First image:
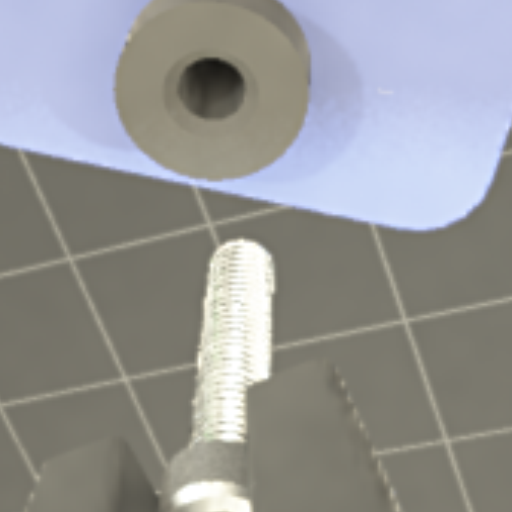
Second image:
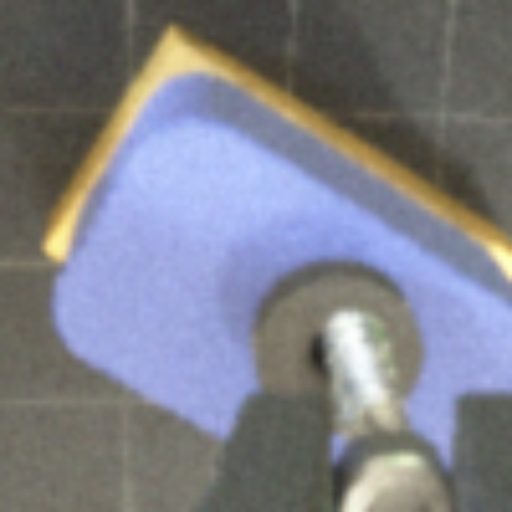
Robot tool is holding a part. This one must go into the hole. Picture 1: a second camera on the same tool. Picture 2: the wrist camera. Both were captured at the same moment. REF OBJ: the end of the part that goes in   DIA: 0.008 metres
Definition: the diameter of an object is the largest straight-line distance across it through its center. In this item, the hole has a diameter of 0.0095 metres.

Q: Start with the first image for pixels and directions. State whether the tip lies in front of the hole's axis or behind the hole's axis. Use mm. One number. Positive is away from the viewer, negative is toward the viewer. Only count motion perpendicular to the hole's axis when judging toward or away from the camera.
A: 11.1
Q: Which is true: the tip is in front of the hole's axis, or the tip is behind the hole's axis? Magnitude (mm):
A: Behind, 11.1 mm
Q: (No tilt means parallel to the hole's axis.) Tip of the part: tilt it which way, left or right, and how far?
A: 2° to the right
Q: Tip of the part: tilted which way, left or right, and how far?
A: 2° to the left
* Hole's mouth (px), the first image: [210, 94]
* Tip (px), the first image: [241, 265]
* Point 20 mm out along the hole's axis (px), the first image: [196, 160]
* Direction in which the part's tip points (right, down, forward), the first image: [0.05, -0.51, 0.86]
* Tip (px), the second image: [353, 335]
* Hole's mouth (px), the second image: [339, 358]
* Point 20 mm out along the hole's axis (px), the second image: [354, 412]
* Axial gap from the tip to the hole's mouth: 24.8 mm
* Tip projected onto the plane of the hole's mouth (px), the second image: [334, 276]
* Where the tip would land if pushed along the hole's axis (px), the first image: [254, 175]
